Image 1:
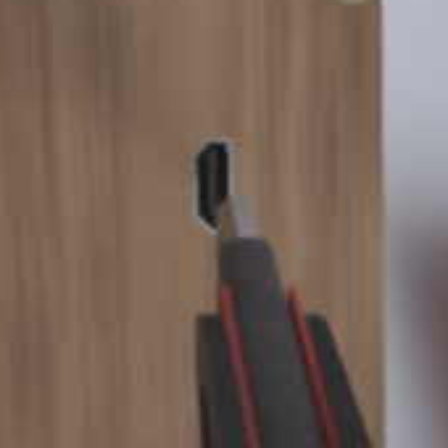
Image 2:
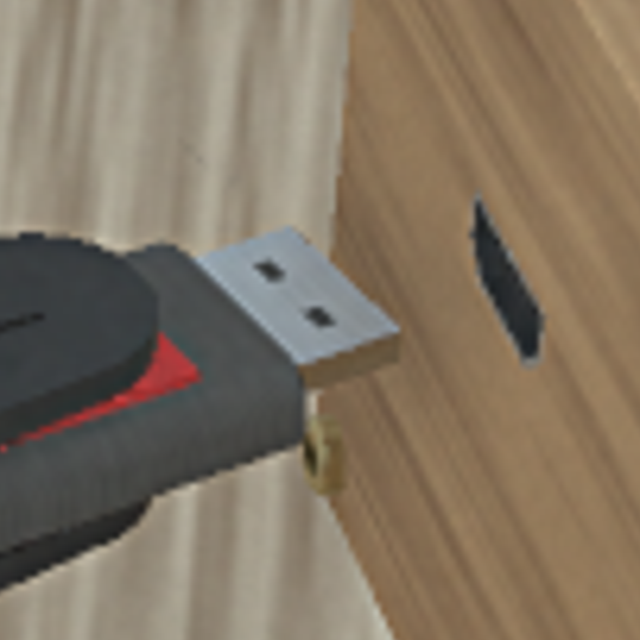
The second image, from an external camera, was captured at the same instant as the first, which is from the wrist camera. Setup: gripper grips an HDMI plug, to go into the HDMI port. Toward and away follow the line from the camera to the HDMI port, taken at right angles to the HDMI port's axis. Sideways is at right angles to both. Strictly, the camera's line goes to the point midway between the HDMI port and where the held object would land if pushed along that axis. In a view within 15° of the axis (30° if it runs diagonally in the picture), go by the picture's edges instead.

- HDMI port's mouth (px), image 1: [213, 185]
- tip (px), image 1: [230, 230]
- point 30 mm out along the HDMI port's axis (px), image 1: [262, 321]
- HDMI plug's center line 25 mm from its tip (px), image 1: [268, 411]
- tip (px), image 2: [347, 302]
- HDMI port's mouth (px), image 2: [506, 288]
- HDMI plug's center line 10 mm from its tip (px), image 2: [221, 345]
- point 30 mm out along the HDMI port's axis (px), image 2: [81, 331]
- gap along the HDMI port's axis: 11 mm
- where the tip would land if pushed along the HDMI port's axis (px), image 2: [507, 286]
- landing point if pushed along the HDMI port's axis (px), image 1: [214, 186]
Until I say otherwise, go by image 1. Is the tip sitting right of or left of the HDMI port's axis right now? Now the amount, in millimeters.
0 mm
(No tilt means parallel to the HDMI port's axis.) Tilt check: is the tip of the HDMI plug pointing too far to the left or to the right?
right
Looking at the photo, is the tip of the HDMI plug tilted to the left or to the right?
To the right.
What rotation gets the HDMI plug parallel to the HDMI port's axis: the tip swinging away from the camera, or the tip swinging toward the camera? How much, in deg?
away, 14.7°
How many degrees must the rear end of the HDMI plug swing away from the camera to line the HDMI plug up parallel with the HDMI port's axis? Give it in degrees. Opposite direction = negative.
-14.7
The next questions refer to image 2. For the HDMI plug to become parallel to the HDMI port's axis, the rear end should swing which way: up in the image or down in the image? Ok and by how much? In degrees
up, 11.5°
